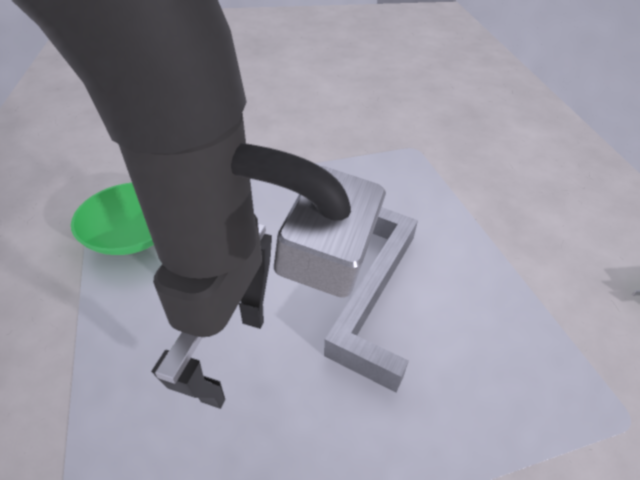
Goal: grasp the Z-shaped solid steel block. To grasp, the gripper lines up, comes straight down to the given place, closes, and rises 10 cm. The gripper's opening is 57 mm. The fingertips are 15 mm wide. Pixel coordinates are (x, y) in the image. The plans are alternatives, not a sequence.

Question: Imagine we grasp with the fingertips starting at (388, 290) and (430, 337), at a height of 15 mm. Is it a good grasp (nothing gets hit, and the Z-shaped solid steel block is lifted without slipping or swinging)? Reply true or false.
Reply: false

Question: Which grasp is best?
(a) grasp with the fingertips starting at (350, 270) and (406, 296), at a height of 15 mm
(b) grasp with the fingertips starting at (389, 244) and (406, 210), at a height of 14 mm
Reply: (a)

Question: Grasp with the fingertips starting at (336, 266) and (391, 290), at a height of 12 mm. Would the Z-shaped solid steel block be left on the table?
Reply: No.

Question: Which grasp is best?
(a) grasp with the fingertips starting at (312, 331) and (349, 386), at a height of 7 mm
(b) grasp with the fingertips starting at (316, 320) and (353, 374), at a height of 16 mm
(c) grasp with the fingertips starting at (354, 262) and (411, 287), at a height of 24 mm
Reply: (c)
